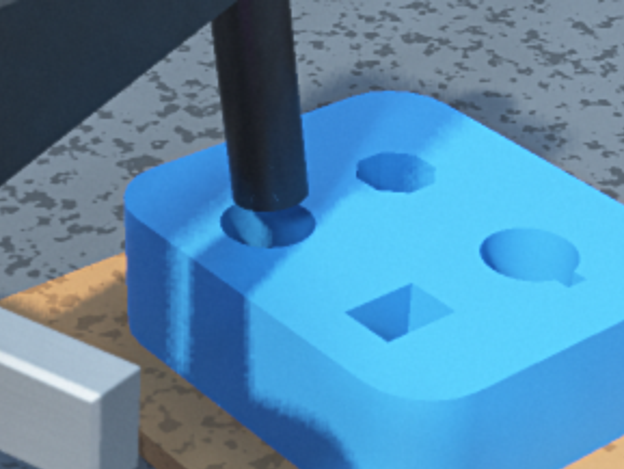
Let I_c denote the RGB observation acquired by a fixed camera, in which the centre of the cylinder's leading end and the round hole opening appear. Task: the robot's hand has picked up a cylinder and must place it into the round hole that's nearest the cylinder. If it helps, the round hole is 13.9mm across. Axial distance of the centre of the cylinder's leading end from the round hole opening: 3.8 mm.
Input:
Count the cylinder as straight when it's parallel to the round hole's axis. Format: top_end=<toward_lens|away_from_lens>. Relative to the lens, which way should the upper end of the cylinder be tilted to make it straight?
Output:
top_end=toward_lens

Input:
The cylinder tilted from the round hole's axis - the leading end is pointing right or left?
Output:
Right

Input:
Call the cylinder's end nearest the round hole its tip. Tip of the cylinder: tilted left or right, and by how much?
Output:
Right by 7°
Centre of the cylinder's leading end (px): (270, 194)
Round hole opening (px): (267, 222)
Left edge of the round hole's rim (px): (219, 221)
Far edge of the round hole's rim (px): (268, 197)
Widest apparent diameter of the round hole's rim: 96 px
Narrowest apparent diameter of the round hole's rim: 50 px
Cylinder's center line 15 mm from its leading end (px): (259, 95)
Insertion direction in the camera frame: [-0.05, 0.76, 0.64]
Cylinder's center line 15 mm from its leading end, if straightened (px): (272, 98)
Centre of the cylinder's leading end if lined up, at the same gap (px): (268, 199)
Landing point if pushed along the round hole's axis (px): (270, 217)
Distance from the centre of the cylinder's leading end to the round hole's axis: 1.6 mm
